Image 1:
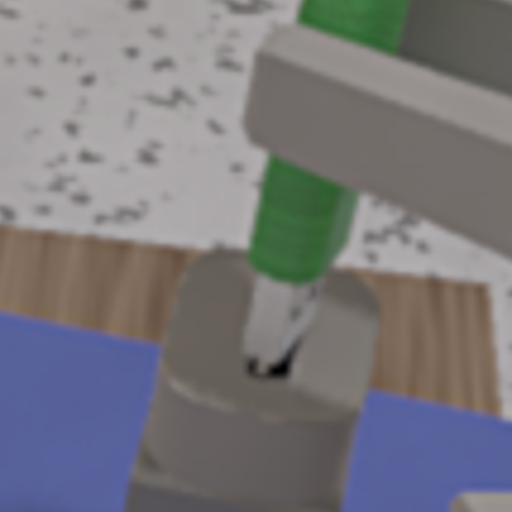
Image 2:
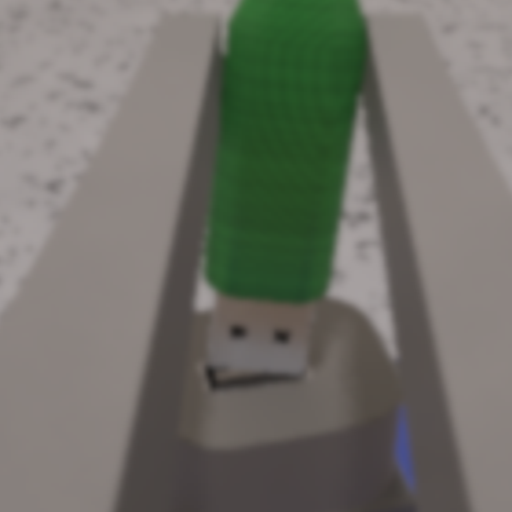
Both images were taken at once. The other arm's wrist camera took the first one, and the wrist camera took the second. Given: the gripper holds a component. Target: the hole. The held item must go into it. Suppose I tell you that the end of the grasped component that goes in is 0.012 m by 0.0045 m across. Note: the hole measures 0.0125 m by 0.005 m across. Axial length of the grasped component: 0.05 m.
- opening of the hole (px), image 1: [275, 345]
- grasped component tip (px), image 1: [277, 335]
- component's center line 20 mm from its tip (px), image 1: [310, 193]
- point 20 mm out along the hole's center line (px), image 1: [306, 211]
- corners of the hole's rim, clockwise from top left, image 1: [262, 309], [303, 317], [289, 382], [247, 373]
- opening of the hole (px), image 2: [255, 369]
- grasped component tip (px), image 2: [255, 360]
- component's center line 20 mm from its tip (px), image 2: [273, 222]
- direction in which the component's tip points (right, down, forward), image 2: [-0.12, 0.93, 0.35]
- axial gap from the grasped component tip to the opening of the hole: 1.5 mm
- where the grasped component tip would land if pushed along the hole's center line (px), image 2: [255, 369]
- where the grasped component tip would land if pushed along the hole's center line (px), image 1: [275, 344]

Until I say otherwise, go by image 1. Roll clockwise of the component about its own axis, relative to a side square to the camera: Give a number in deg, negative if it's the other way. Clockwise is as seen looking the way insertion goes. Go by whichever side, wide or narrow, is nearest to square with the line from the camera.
16

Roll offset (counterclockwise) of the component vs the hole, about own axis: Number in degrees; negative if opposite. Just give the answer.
-16

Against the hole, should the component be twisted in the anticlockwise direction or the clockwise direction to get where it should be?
anticlockwise

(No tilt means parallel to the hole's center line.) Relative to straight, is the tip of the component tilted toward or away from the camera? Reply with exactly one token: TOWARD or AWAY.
TOWARD

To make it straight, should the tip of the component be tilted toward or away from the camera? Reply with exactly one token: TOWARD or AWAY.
AWAY

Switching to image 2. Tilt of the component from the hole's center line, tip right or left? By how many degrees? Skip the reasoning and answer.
4° left

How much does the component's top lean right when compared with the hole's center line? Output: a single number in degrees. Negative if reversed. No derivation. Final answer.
4
